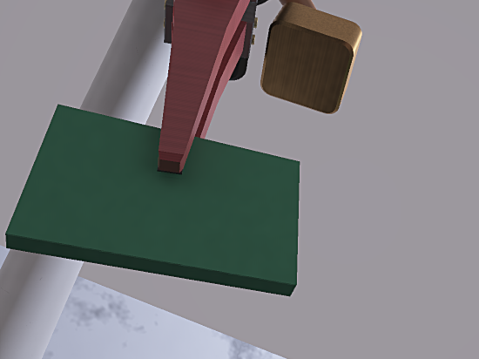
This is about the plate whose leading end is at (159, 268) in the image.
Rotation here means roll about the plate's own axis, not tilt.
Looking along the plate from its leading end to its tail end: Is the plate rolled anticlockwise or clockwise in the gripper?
clockwise
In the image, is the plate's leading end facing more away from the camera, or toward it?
toward
